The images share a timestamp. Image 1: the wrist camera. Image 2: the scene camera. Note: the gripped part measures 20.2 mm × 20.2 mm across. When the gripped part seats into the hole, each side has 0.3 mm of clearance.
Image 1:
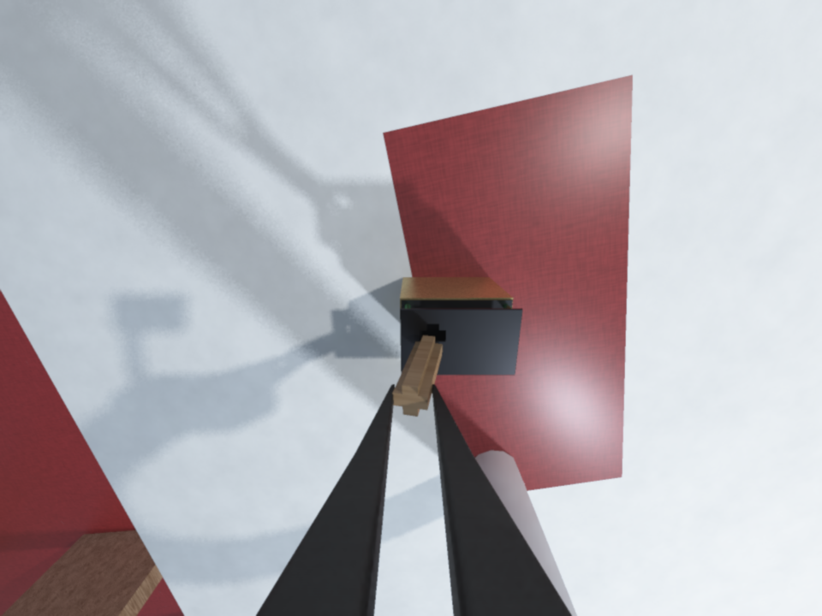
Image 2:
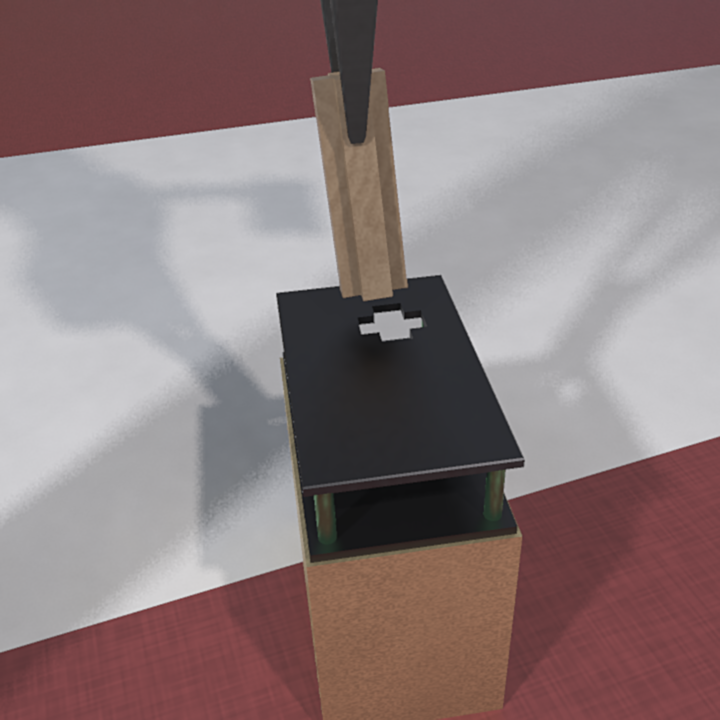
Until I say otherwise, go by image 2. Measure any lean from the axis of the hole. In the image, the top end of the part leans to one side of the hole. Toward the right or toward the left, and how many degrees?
Toward the left, 5.1°
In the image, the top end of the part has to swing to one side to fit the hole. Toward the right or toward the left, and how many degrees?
Toward the right, 5.1°
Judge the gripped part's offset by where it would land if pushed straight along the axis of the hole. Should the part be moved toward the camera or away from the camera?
toward the camera
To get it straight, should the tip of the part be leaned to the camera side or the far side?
Lean it 11.8° to the far side.
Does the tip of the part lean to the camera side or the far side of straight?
It leans to the camera side, by 11.8°.
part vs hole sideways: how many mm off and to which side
5.6 mm, left
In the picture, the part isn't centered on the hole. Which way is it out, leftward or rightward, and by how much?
Leftward, 5.6 mm
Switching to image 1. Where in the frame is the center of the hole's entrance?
[432, 336]
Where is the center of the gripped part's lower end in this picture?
[428, 348]
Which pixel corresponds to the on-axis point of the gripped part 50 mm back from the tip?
[415, 386]
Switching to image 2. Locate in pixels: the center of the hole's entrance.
[391, 321]
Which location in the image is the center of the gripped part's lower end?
[373, 287]
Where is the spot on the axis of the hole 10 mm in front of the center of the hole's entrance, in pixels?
[391, 295]
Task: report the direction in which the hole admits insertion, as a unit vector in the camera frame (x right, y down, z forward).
[0.04, 0.81, 0.59]
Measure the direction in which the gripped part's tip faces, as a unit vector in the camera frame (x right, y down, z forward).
[0.12, 0.90, 0.41]
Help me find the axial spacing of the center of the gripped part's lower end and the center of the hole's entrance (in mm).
11.2 mm
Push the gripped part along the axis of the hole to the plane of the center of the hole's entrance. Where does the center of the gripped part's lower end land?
[374, 317]
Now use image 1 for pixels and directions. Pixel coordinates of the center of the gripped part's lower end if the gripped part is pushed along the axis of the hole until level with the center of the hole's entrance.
[428, 341]
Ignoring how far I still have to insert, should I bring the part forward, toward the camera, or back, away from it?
I should bring it forward.
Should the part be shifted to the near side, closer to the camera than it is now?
Yes
